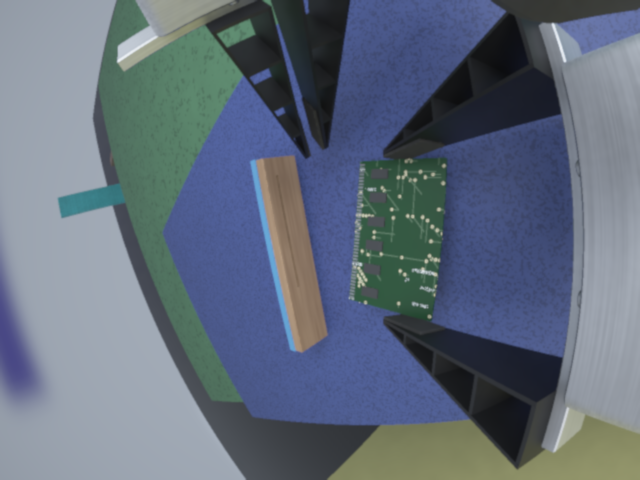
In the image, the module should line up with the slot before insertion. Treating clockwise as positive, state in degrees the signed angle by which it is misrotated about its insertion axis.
+14.6°
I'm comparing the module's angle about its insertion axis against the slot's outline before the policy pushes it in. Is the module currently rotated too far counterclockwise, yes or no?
No.
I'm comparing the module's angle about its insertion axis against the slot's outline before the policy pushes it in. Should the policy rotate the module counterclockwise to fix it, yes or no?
Yes.
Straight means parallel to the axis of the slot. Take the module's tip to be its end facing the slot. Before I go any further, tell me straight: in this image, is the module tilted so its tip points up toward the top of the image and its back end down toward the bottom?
Yes
